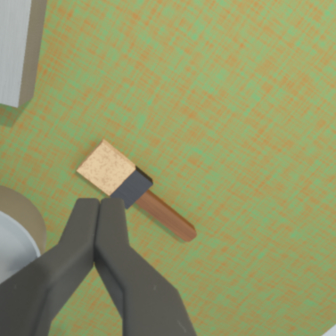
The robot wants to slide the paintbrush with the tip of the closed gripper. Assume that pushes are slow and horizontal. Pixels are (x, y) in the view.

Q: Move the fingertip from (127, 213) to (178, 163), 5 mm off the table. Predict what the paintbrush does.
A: It slides, and turns counterclockwise by about 50° (seen from above).
